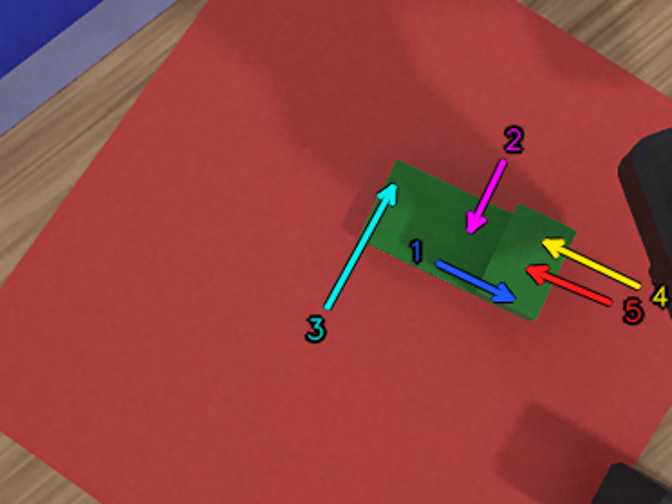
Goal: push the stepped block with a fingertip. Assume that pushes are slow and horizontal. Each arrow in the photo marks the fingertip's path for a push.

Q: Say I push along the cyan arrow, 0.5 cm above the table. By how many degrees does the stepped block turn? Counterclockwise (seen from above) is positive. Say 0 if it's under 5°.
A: -29

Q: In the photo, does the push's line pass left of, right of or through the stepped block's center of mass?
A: Left of it

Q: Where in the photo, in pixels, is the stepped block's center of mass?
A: (494, 252)

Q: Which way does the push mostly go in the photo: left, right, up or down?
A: up

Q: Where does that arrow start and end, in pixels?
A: From (327, 307) to (392, 187)
